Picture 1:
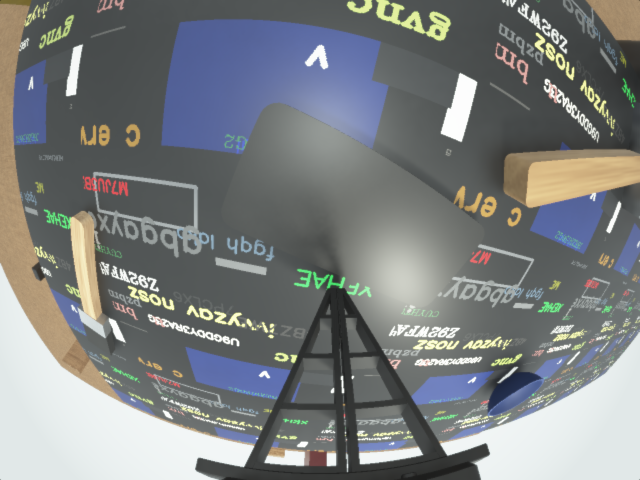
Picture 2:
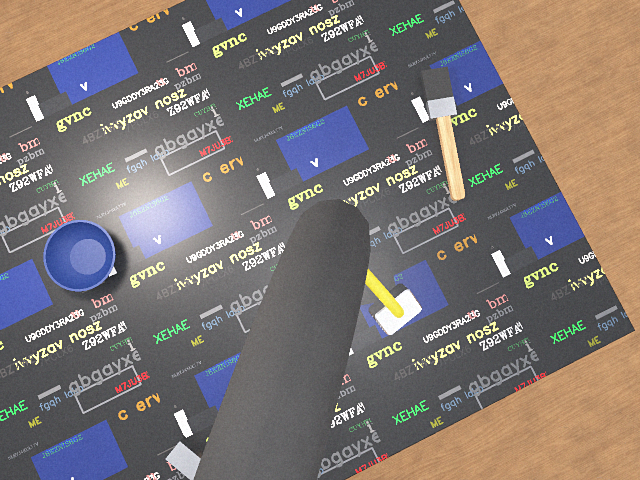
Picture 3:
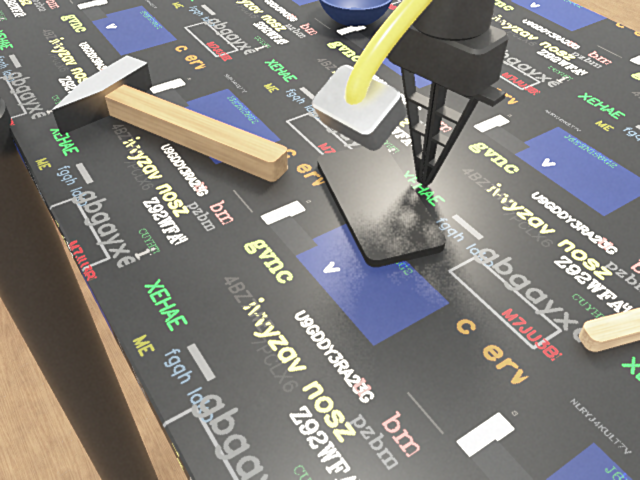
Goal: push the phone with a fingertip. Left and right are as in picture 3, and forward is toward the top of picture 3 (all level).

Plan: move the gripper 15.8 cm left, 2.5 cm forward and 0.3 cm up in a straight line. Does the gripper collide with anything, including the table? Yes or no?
Yes
